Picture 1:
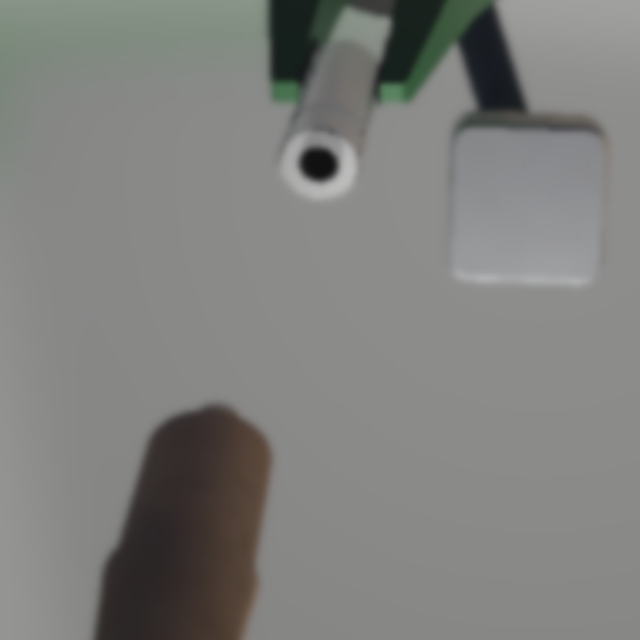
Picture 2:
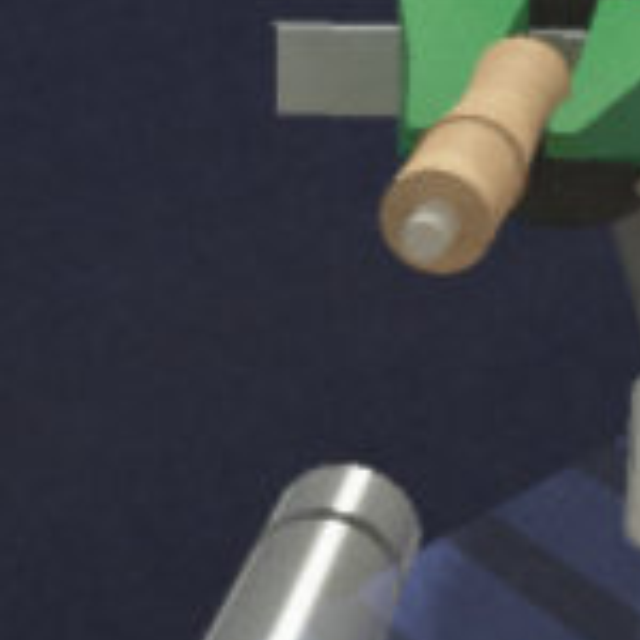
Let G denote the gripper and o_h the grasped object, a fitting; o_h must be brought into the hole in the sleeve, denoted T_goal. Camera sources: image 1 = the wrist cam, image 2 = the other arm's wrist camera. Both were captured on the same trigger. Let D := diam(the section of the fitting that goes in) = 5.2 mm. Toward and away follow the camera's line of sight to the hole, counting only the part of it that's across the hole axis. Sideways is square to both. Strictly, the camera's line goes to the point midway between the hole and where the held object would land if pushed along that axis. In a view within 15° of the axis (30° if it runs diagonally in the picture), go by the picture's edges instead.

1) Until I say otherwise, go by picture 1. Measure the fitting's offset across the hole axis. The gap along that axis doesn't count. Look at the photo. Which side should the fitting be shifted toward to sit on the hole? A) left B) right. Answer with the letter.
B

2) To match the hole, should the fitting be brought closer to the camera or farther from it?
Closer

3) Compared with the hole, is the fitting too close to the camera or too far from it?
Too far

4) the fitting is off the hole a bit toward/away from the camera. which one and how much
away, 5.2 mm

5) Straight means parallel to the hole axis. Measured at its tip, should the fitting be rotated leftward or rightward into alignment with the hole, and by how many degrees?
Rightward, 3°

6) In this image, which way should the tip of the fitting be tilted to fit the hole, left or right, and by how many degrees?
Right, 3 degrees

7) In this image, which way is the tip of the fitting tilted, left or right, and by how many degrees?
Left, 3 degrees
